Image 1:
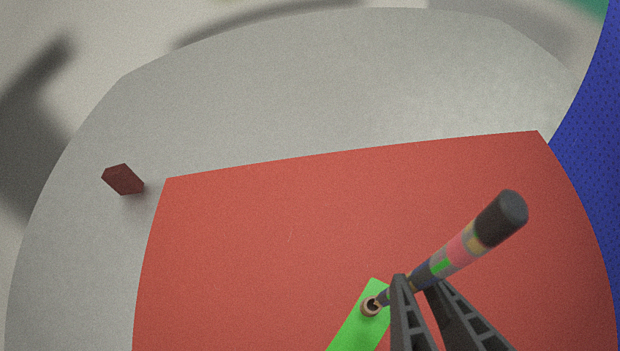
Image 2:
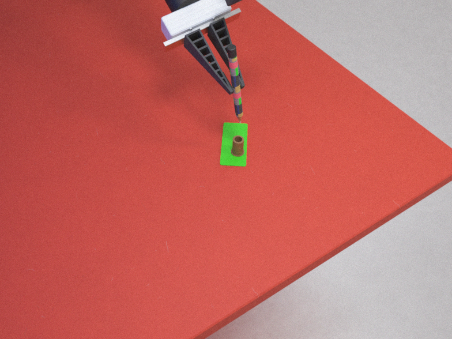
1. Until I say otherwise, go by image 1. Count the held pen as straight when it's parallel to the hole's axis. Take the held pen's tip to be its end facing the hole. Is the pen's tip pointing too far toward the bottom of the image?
Yes
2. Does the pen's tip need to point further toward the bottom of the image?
No
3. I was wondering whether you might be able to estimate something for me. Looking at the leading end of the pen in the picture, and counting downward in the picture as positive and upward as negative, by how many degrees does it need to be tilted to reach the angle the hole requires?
-2°
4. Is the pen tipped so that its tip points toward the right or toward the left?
Its tip points toward the left.
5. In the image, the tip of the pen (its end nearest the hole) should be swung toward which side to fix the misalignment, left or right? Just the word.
right
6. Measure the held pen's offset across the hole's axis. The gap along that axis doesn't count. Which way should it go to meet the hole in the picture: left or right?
Right
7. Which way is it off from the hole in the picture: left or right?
Left
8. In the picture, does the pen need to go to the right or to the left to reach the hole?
It needs to go to the right.
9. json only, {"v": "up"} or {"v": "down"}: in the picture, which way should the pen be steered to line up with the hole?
{"v": "up"}
